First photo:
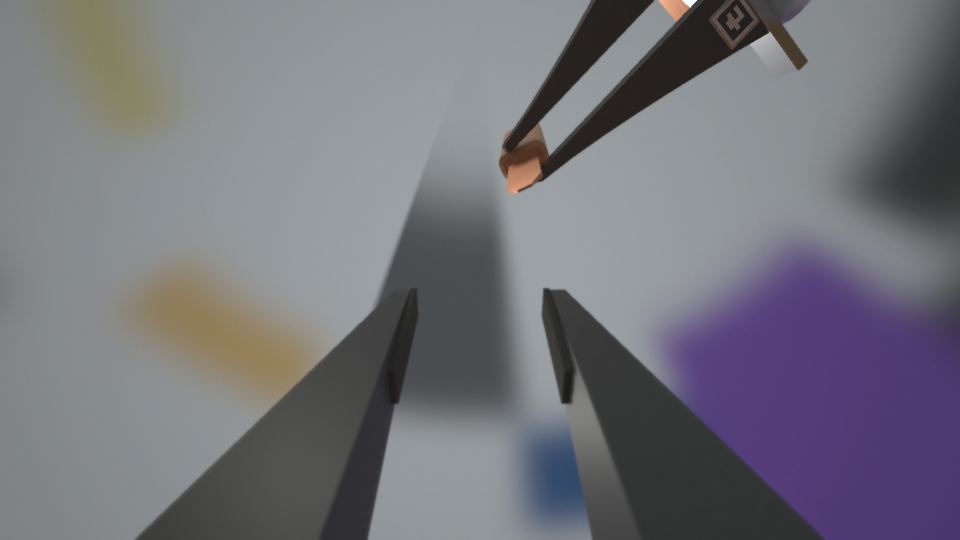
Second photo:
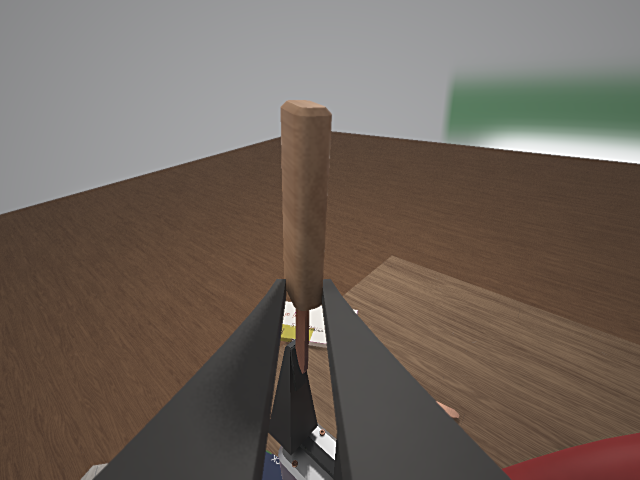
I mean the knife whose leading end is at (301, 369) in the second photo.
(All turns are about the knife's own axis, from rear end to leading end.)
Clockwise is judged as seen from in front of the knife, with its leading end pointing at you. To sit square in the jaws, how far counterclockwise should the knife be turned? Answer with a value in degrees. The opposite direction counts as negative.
19
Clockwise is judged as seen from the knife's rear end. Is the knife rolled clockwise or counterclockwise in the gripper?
Counterclockwise
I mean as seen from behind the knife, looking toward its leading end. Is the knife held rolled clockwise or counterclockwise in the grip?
Counterclockwise
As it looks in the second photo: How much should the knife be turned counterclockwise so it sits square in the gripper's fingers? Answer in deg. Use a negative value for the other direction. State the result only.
-19
